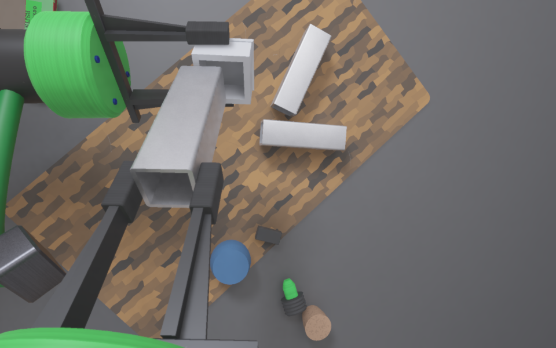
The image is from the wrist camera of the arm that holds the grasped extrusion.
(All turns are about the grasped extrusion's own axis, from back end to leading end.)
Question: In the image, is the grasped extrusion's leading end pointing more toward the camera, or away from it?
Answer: away
